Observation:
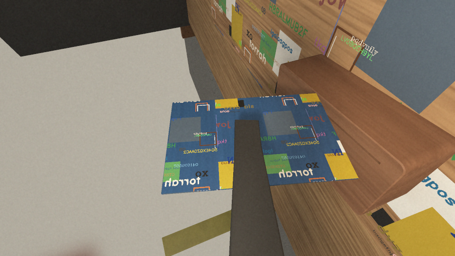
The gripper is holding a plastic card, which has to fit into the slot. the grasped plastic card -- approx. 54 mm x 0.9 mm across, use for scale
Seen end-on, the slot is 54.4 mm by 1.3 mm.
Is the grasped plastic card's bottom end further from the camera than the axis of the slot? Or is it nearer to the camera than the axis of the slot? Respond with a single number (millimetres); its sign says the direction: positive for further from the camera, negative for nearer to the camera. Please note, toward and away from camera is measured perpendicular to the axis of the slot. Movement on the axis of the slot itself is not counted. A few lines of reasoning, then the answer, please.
Tip at (334, 129), slot at (339, 127)
Gap along the axis ≈ 11.5 mm
Pushed straight in, it lands at (351, 123)
Its miss has a component of 12.8 px nearer to the camera
Scale that way ≈ 1.34 px/mm
Offset = 12.8 / 1.34 = 9.6 mm
Final answer: -9.6
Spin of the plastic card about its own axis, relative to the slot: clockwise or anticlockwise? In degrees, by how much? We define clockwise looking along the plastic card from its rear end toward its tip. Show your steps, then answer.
Across its tip, its midline runs from (317, 95) to (357, 175)
Matched to the slot, that would run from (315, 99) to (360, 172)
So it's rolled about 7° clockwise
Final answer: 7 degrees clockwise
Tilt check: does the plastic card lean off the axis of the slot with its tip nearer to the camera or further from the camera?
nearer
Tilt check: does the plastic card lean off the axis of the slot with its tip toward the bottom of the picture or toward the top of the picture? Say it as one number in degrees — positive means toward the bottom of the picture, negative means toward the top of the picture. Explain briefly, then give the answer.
Tip at (334, 129)
50 mm back along its center line: (238, 136)
If it were straight, that would be at (246, 160)
The difference has a component of 26.2 px toward the top of the picture
At about 2.05 px/mm, that's 26.2 / 2.05 = 12.8 mm
Its rear end leans asin(12.8 / 50) = 15° that way, so its tip points toward the bottom of the picture
Final answer: +15
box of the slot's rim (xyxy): [310, 100, 379, 163]
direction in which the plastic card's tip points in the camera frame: [1.00, -0.07, 0.03]
